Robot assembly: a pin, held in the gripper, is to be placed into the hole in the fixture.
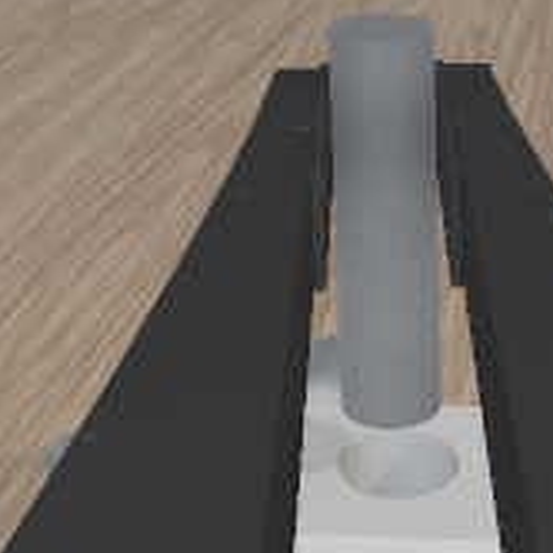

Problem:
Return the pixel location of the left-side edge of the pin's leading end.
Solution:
[341, 403]
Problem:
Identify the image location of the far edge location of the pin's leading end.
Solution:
[391, 376]
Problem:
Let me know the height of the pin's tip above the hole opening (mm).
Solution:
8 mm
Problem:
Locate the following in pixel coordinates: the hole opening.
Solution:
[398, 463]
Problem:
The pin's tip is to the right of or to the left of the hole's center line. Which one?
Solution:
left
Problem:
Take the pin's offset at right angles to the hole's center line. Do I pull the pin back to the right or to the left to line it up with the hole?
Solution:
right
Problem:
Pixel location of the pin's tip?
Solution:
[391, 402]
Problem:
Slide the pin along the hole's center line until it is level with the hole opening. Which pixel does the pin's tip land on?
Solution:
[392, 463]
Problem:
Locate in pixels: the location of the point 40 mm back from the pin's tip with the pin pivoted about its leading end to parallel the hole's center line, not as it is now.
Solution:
[386, 77]
